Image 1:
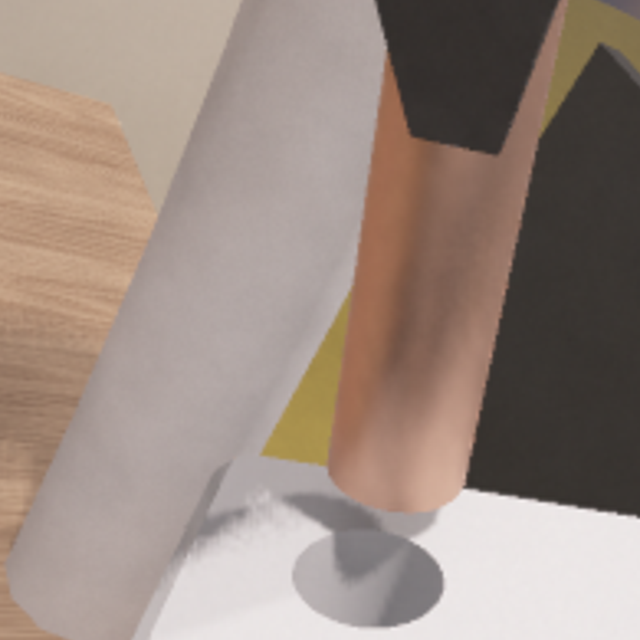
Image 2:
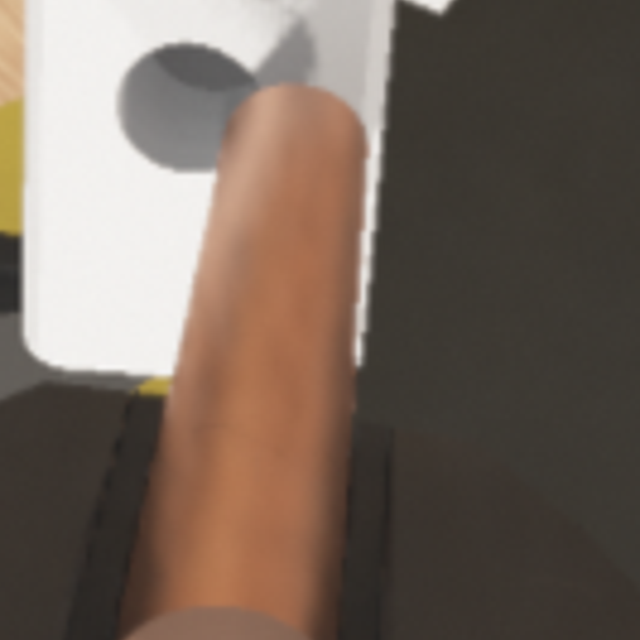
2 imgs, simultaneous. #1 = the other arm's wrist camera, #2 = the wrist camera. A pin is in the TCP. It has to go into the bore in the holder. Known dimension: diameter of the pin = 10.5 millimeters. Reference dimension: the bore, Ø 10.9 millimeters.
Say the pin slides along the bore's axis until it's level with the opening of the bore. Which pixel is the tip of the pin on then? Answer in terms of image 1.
(390,511)
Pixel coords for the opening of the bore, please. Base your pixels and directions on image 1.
(369,576)
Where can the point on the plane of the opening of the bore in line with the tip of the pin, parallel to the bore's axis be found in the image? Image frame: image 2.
(300,123)
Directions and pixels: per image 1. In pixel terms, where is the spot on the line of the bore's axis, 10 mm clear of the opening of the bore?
(384,463)
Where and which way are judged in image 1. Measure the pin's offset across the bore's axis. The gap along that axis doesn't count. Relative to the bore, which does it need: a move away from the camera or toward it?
toward
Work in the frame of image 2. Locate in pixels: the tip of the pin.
(296,148)
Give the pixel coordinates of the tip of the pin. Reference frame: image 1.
(396,471)
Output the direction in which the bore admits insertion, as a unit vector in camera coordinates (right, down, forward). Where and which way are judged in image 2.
[-0.02, -0.39, 0.92]
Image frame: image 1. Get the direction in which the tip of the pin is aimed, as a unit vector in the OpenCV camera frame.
[-0.22, 0.84, 0.50]
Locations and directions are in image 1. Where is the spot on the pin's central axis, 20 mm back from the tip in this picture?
(439,232)
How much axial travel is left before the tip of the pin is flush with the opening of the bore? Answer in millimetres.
4 mm
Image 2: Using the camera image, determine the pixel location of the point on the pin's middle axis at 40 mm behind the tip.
(239,551)
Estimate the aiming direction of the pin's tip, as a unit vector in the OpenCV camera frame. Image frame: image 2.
[-0.03, -0.42, 0.91]
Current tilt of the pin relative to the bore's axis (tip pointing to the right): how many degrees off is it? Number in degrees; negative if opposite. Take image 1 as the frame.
-2
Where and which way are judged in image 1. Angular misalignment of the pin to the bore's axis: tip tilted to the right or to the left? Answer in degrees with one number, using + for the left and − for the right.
2
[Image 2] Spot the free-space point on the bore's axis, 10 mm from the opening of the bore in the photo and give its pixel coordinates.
(169,177)
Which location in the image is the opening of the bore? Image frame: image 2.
(189,109)
